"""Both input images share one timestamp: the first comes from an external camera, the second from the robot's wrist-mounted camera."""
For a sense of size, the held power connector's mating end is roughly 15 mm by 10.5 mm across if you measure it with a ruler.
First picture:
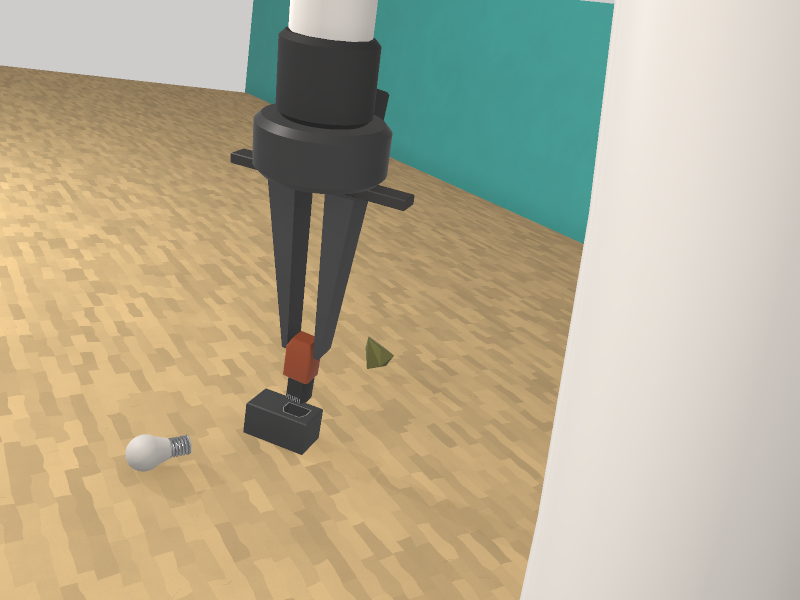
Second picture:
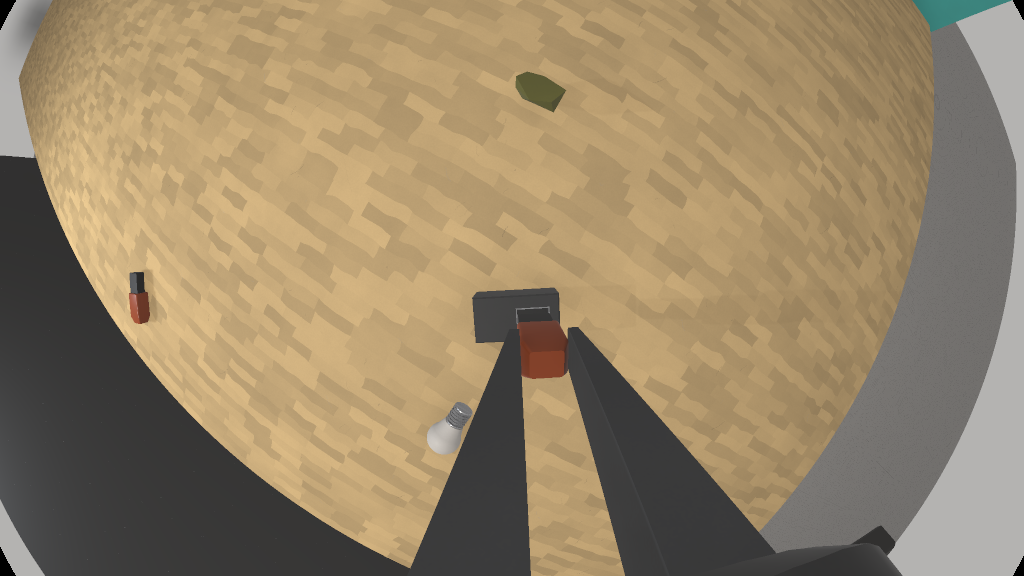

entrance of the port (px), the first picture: [295, 410]
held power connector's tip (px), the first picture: [297, 397]
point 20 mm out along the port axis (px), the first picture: [299, 383]
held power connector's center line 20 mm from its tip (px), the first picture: [300, 371]
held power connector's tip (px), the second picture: [533, 324]
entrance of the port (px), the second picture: [533, 319]
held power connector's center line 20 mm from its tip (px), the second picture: [538, 339]
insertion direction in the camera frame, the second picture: [0.00, -0.13, 0.99]
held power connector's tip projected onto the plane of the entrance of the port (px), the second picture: [532, 319]
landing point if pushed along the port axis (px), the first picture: [295, 410]
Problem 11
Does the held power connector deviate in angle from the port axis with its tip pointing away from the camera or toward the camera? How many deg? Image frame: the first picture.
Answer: 7° away
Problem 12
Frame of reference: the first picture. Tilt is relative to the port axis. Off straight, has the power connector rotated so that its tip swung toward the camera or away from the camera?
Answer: Away from the camera
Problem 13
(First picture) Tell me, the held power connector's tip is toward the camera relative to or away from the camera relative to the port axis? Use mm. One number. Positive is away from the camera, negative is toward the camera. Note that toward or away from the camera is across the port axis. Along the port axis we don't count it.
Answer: 0.1
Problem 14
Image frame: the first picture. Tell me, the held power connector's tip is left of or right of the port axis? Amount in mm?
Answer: 0.3 mm left
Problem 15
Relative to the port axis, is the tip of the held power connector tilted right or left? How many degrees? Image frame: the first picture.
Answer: 0°
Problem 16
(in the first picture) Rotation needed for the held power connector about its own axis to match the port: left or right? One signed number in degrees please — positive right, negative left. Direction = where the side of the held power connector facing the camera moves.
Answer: 2
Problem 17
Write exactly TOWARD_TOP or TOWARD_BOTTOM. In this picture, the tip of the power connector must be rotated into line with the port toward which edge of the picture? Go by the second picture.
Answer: TOWARD_BOTTOM
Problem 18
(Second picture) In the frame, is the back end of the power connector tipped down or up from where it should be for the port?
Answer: down
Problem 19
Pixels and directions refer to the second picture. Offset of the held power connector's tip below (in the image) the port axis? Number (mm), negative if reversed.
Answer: 0.0
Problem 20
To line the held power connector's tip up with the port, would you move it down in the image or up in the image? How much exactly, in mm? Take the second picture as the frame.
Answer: 0.0 mm
